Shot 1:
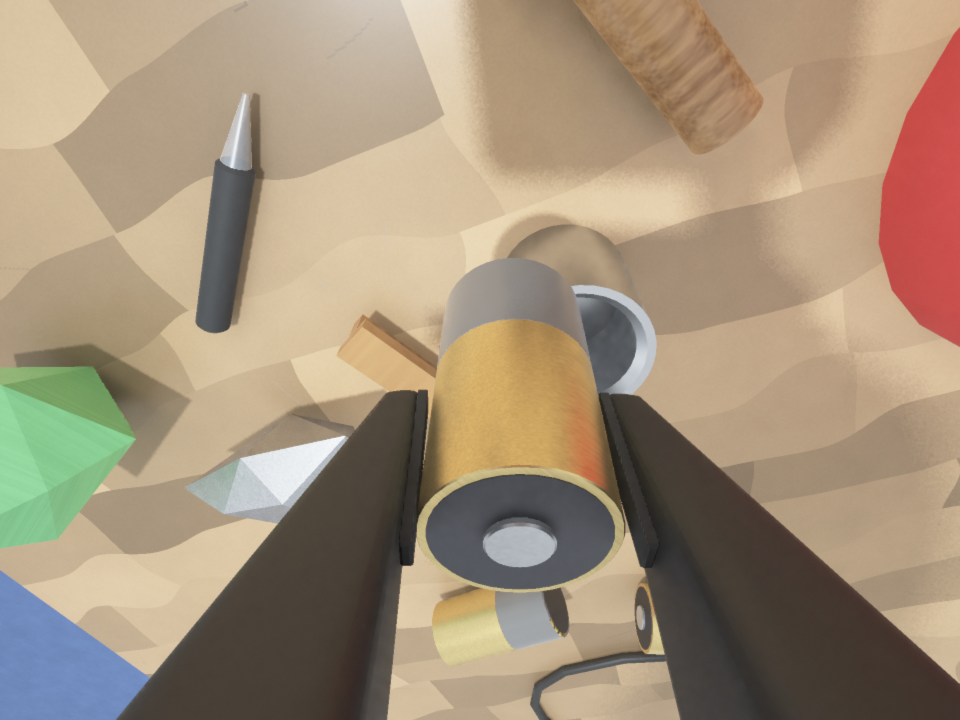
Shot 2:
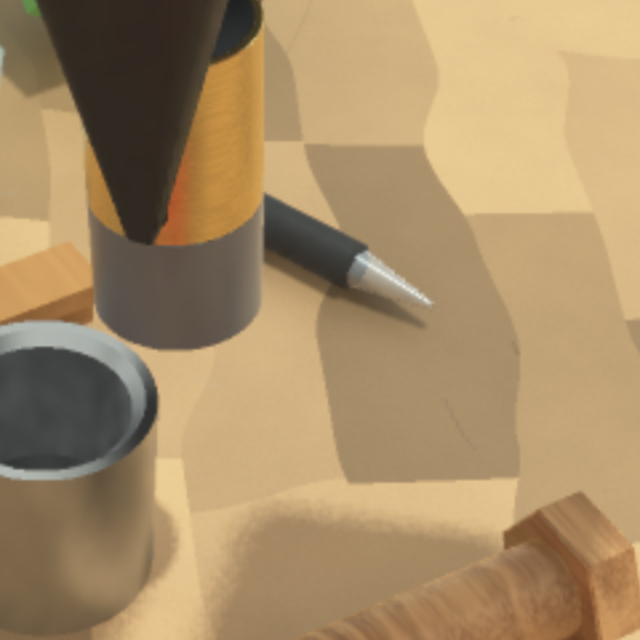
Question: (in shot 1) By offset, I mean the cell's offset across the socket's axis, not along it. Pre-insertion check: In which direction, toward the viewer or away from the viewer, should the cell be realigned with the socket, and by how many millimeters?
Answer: Away from the viewer, 19.3 mm
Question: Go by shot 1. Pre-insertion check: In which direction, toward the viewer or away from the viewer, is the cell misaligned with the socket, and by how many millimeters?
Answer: Toward the viewer, 19.3 mm
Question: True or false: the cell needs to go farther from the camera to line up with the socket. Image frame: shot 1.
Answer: True
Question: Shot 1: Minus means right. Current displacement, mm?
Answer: 12.4 mm
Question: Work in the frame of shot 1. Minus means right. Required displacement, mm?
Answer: -12.4 mm
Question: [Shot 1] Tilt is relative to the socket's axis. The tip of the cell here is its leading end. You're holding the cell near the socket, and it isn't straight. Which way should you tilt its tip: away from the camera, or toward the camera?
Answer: away
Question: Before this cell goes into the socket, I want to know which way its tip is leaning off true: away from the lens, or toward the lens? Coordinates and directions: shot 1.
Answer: Toward the lens
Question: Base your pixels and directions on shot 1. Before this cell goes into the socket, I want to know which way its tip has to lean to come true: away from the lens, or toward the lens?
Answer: Away from the lens
